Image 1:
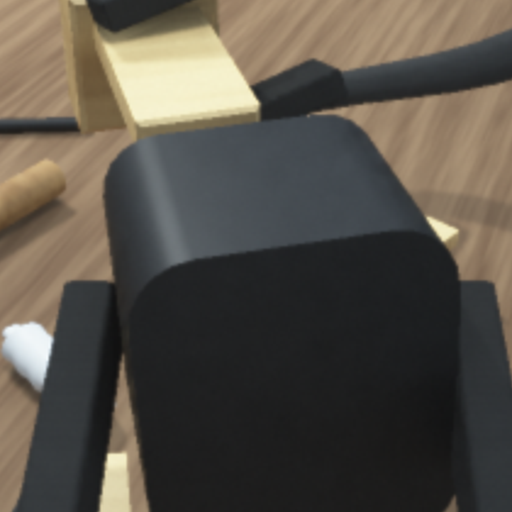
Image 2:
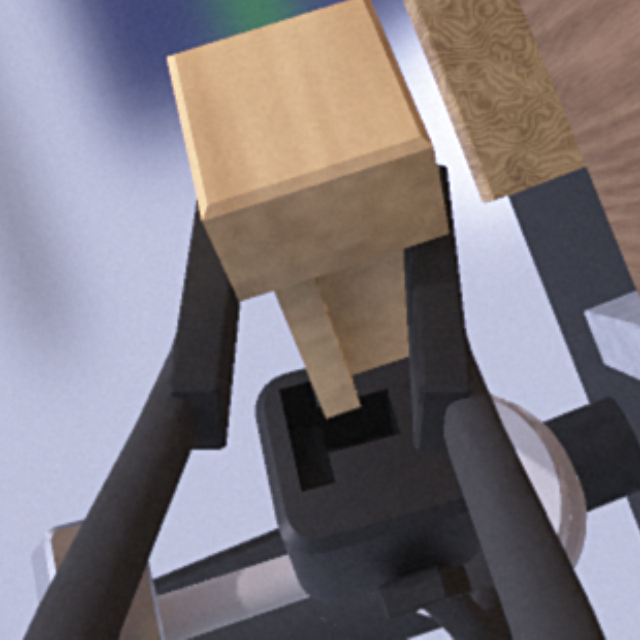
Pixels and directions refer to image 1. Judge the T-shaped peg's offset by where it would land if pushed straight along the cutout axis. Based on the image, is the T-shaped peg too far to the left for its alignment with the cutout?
No

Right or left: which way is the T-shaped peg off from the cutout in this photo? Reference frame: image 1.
It's off to the right.

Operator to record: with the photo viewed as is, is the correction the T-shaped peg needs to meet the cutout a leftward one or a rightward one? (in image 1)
Leftward

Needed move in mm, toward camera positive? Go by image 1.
6 mm

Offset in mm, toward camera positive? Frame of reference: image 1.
-6 mm

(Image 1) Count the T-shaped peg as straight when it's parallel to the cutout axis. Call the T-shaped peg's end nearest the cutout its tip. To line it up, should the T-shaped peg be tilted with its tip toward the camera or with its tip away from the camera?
Tilt it 6° with its tip toward the camera.

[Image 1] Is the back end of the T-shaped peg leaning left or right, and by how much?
Left, 3°
